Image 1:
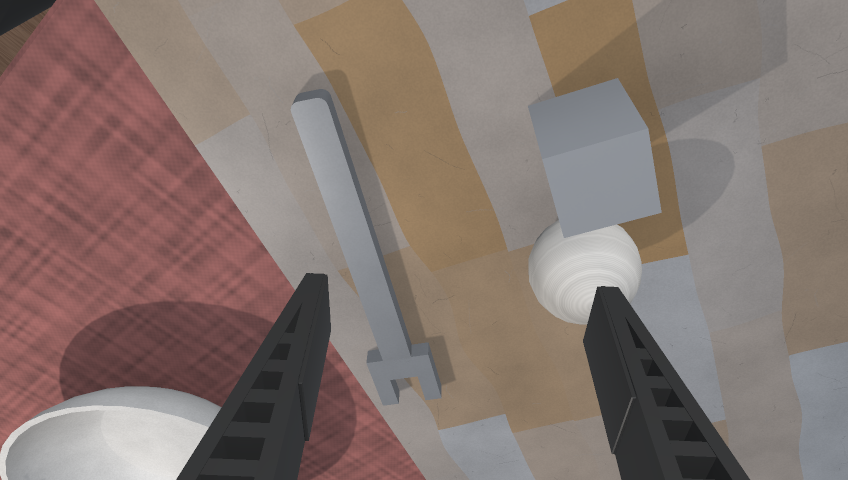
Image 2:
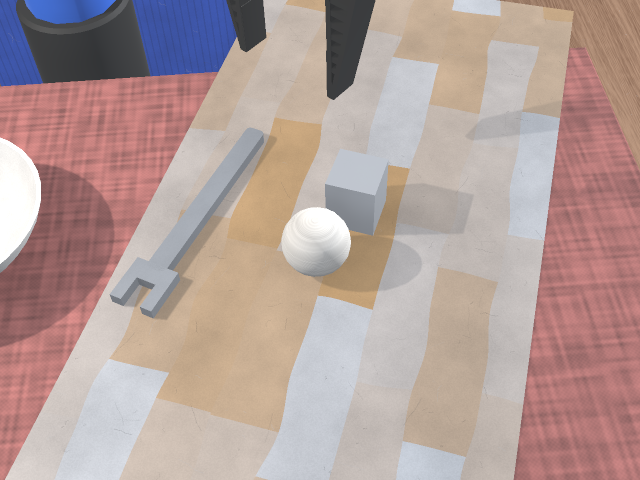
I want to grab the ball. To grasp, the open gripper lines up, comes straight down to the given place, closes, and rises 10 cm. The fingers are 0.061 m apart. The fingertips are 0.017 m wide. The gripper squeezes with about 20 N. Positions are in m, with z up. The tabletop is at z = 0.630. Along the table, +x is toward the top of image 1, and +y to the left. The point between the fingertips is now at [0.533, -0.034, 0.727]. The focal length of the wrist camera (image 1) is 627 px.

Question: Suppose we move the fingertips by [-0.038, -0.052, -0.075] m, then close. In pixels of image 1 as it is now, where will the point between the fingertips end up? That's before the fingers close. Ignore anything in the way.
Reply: [593, 249]

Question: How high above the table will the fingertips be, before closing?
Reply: 0.022 m

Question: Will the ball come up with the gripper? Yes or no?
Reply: Yes

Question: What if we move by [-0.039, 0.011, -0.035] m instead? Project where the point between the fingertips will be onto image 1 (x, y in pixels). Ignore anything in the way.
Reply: [416, 326]

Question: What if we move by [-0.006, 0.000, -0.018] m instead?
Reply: [457, 281]

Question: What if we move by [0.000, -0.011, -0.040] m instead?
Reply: [496, 214]

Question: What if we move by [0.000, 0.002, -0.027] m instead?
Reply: [449, 239]
